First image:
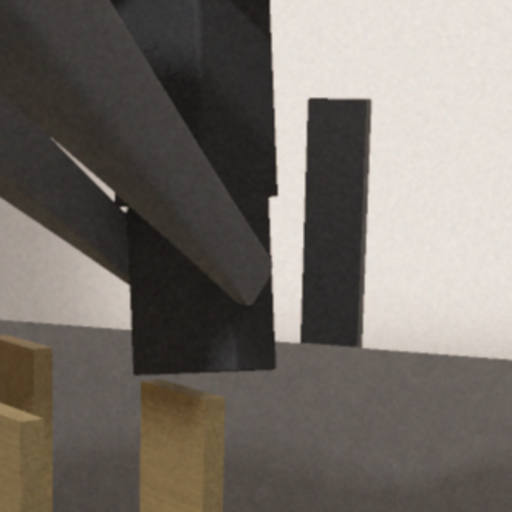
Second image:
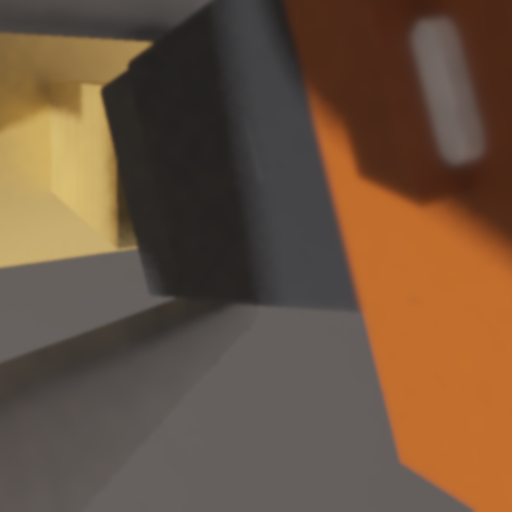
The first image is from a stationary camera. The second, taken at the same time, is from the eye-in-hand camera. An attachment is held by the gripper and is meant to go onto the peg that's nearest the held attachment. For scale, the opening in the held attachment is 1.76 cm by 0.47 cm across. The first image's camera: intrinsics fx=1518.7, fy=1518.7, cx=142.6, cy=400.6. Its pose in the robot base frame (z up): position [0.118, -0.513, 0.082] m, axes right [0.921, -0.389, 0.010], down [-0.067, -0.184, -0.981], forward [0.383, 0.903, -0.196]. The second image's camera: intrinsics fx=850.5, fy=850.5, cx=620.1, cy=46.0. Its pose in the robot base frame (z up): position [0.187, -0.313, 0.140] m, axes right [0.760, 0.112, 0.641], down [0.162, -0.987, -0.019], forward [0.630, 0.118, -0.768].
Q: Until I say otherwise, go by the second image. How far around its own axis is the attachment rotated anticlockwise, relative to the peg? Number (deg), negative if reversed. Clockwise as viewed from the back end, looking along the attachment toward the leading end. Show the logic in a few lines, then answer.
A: Across its leading end, its midline runs from [144, 79] to [194, 282]
Matched to the peg, that would run from [163, 77] to [175, 287]
So it's rolled about 9° anticlockwise
=> 9
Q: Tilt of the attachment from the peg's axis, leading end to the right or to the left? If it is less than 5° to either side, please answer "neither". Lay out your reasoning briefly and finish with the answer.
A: Leading end at [169, 180]
50 mm back along its center line: [409, 111]
If it were straight, that would be at [376, 270]
The difference has a component of 38.0 px to the right
At about 16.35 px/mm, that's 38.0 / 16.35 = 2.3 mm
Its back end leans asin(2.3 / 50) = 3° that way, so its leading end points to the left
=> neither
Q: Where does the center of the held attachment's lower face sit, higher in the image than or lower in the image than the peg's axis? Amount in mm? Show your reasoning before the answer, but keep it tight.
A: Leading end at [169, 180], peg at [135, 166]
Gap along the axis ≈ 2.3 mm
Pushed straight on, it lands at [164, 178]
Its miss has a component of 13.9 px toward the bottom of the picture
Scale that way ≈ 9.78 px/mm
Offset = 13.9 / 9.78 = 1.4 mm
=> Lower, 1.4 mm
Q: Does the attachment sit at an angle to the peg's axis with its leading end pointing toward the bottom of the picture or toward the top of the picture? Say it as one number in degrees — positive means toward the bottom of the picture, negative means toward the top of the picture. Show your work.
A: Leading end at [169, 180]
50 mm back along its center line: [409, 111]
If it were straight, that would be at [376, 270]
The difference has a component of 154.4 px toward the top of the picture
At about 17.4 px/mm, that's 154.4 / 17.4 = 8.9 mm
Its back end leans asin(8.9 / 50) = 10° that way, so its leading end points toward the bottom of the picture
=> 10
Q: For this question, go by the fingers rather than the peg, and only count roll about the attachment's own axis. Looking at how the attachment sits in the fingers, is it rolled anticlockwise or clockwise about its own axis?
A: Anticlockwise
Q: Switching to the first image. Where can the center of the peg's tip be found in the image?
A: [181, 389]
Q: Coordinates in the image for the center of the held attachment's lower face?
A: [203, 372]
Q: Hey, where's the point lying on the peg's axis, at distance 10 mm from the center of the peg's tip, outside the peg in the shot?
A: [182, 319]
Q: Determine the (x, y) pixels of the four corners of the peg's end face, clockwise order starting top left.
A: [141, 381], [160, 379], [225, 397], [204, 399]
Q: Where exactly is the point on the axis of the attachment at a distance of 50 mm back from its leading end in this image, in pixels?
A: [188, 19]
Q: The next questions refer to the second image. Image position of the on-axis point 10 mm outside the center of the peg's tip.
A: [157, 175]
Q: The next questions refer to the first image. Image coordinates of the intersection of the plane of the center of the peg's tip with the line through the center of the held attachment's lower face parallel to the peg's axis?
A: [202, 389]
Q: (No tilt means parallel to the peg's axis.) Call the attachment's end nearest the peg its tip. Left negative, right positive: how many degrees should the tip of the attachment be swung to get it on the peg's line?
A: -3°
